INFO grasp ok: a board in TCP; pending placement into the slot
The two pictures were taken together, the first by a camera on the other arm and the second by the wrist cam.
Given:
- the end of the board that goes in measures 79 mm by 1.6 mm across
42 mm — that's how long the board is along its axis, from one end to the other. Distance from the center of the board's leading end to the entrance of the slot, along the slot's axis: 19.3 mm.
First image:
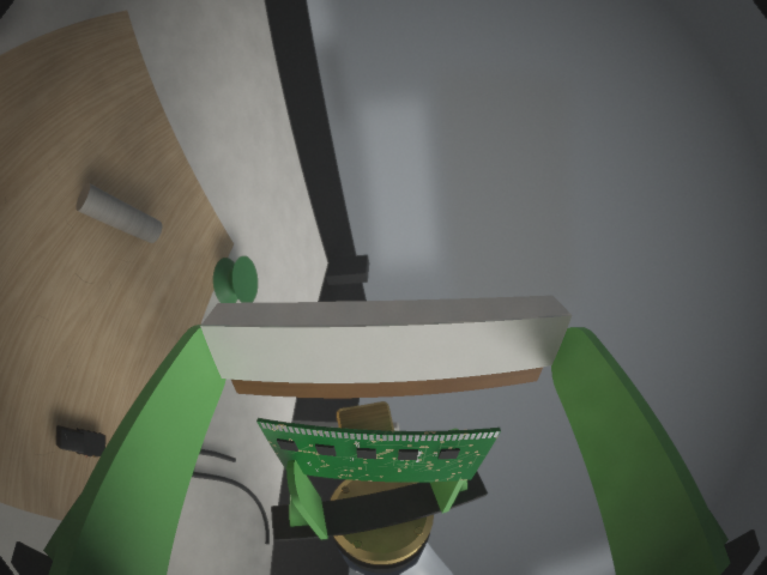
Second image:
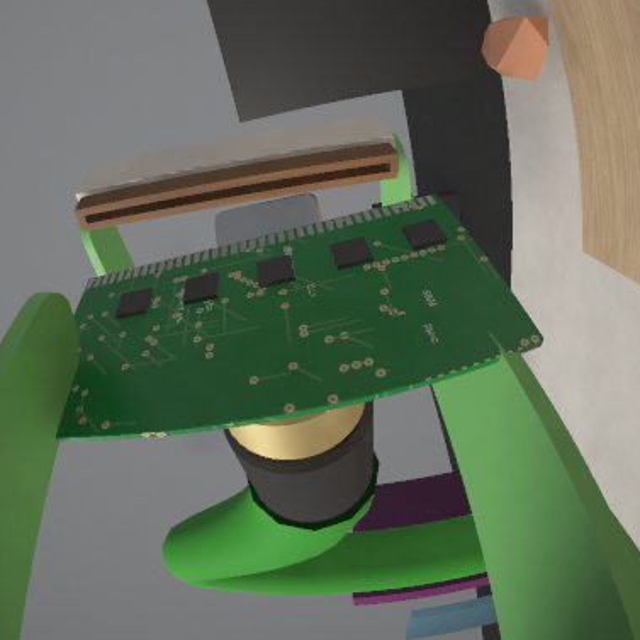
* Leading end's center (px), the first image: [376, 432]
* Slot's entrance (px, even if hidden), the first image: [391, 387]
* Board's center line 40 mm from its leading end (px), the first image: [378, 478]
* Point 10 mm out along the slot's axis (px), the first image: [390, 409]
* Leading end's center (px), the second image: [255, 240]
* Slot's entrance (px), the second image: [233, 192]
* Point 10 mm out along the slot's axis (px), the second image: [233, 214]
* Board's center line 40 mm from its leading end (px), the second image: [266, 405]
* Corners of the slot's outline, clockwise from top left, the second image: [86, 215], [387, 162], [387, 171], [90, 223]
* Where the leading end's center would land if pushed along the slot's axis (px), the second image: [251, 194]
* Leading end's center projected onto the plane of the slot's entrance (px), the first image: [375, 391]
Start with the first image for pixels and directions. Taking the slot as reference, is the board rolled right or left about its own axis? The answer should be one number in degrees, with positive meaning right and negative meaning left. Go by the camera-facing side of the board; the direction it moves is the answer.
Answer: -6
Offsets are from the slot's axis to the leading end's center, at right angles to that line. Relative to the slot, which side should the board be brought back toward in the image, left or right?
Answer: Right
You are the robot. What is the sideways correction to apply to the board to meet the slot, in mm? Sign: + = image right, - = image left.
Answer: +4 mm
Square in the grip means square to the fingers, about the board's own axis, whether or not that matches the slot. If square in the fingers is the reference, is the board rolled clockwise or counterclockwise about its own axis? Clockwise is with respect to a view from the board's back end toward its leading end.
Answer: Counterclockwise
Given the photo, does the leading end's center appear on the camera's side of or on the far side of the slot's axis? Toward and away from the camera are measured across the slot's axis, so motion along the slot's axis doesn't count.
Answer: Camera's side
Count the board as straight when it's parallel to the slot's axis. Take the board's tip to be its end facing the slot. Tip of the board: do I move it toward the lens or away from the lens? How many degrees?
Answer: Away from the lens, 3°
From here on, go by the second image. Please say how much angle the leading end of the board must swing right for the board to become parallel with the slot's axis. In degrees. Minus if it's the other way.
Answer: -1
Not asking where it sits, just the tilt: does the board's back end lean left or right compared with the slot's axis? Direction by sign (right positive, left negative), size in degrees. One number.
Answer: -1
